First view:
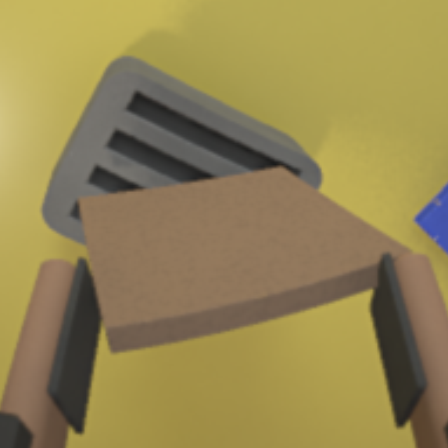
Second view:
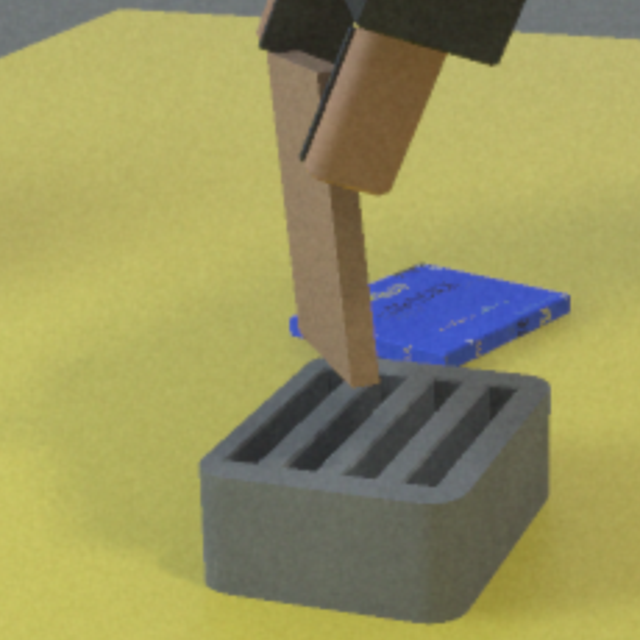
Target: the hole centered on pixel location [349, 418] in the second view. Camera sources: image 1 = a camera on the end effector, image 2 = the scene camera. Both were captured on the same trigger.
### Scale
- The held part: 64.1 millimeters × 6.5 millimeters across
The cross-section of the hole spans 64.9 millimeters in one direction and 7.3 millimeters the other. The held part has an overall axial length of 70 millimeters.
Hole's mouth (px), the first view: (197, 180)
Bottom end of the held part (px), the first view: (184, 193)
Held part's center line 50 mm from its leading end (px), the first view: (239, 264)
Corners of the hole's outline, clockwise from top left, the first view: (115, 129), (282, 206), (272, 222), (105, 147)
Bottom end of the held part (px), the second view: (337, 356)
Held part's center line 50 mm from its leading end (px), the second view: (313, 146)
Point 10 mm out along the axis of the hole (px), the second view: (348, 379)
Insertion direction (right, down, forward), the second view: [0.03, 0.93, 0.36]
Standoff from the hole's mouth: 18.3 mm
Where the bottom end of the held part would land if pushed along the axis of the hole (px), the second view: (338, 429)
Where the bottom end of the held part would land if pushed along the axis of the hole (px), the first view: (178, 171)
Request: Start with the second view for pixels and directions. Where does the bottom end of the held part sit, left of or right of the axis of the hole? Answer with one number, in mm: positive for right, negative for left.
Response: -2.5
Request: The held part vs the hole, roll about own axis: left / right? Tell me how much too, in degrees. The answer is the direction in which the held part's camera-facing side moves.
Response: Right, 32.7°
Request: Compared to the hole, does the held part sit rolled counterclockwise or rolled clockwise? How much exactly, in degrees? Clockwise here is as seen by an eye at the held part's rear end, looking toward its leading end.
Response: Counterclockwise, 32.7°
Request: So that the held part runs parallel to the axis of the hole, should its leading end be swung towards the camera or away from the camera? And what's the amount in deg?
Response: Away, 7.0°
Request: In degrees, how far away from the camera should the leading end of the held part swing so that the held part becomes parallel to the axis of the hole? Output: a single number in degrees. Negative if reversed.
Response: 7.0
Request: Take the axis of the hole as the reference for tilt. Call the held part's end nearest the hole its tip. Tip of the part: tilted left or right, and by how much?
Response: Right by 4.8°
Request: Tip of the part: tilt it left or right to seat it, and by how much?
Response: Left by 4.8°
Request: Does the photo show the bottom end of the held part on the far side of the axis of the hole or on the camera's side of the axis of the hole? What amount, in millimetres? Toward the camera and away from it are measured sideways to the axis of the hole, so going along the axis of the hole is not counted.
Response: Camera's side, 6.7 mm
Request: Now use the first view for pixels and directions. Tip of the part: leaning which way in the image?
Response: Left
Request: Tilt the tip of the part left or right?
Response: Right
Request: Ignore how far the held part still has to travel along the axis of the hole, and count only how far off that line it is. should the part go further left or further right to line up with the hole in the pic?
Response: further right
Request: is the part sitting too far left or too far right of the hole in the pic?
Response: too far left
